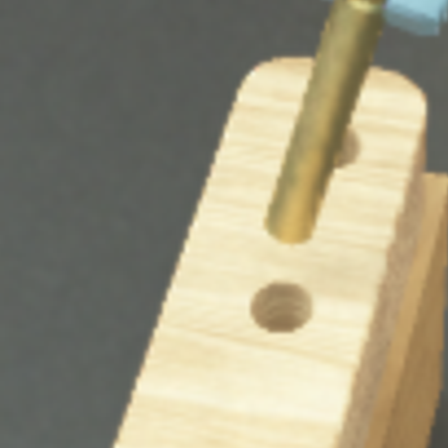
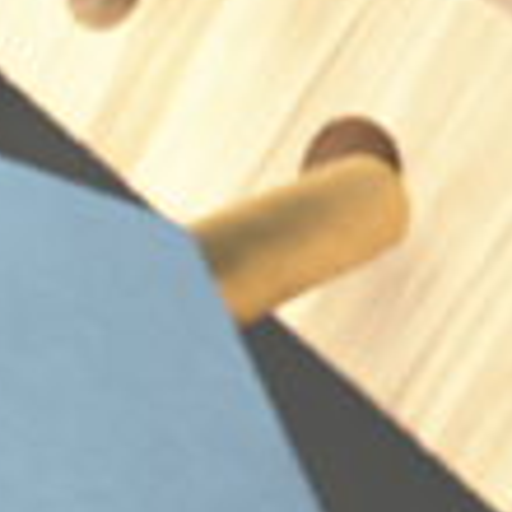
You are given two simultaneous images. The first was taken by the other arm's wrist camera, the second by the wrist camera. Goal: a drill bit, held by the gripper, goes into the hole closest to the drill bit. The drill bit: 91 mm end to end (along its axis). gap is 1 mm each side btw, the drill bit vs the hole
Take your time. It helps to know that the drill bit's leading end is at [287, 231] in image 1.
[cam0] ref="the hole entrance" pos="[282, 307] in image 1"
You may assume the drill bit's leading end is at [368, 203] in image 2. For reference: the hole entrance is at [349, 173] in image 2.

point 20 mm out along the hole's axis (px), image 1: [277, 214]
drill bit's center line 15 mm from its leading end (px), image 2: [265, 251]
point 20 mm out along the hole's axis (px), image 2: [196, 133]
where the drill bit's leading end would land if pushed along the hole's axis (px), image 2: [423, 216]
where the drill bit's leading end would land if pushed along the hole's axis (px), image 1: [288, 267]
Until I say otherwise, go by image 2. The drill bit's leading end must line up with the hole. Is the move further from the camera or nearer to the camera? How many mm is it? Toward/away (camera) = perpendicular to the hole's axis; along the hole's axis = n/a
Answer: further, 6.9 mm
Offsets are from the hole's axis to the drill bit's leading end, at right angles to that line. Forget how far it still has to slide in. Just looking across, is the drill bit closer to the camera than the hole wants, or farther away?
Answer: closer
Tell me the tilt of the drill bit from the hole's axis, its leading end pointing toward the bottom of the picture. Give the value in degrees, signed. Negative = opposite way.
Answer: -17
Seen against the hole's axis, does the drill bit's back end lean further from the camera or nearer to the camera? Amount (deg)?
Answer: nearer, 8 degrees
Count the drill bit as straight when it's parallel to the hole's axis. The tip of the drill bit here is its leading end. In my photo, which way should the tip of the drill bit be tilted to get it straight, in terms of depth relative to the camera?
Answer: Toward the camera
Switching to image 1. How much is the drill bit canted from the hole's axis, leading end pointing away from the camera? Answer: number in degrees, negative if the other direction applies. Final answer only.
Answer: -10
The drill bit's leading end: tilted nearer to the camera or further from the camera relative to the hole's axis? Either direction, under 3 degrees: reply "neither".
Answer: nearer
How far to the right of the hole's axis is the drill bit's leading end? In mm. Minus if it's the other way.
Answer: 1.2
